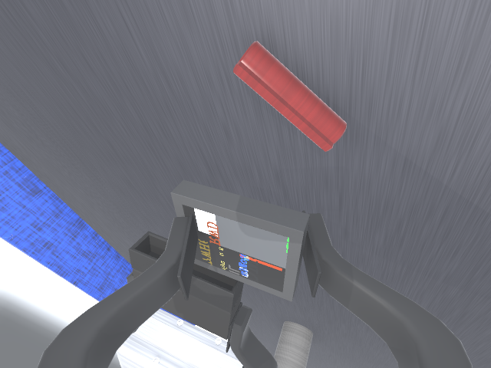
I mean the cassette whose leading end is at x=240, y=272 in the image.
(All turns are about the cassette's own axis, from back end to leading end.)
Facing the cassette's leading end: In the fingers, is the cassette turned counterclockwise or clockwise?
counterclockwise

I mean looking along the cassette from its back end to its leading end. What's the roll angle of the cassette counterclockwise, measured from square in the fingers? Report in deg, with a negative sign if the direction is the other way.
-25
